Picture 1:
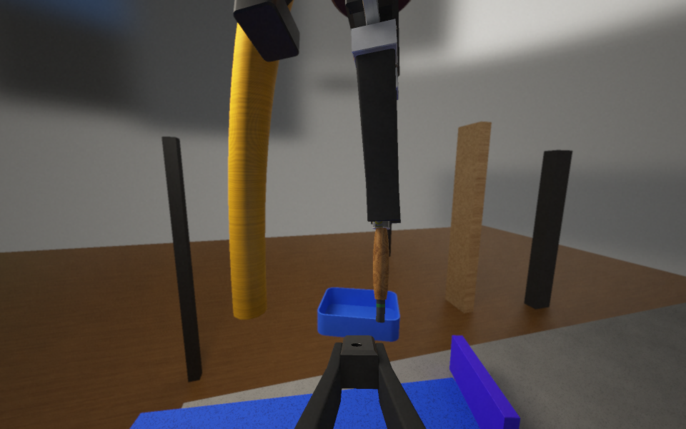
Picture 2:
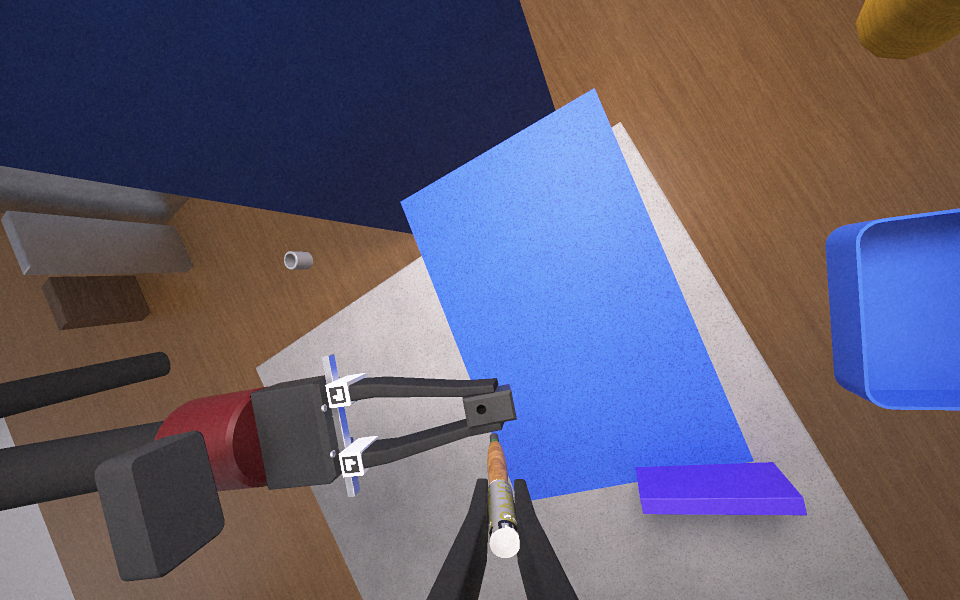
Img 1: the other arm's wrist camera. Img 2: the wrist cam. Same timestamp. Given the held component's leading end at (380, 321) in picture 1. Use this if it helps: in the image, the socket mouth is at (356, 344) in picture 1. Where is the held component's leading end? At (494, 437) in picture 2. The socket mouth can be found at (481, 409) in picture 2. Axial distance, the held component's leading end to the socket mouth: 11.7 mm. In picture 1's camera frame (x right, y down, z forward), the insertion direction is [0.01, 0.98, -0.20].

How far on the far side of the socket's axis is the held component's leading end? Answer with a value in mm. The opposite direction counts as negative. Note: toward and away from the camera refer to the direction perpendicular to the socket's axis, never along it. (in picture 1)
5.7
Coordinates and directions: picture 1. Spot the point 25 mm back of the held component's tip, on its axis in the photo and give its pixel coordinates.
(380, 279)
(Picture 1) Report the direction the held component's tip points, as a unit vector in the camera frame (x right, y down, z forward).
[-0.04, 0.98, -0.19]
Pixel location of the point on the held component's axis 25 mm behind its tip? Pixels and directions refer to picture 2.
(496, 456)
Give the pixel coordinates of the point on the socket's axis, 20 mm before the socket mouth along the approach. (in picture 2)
(481, 420)
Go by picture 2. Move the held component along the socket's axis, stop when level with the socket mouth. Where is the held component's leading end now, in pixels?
(493, 430)
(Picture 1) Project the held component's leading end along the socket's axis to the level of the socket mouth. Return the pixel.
(381, 342)
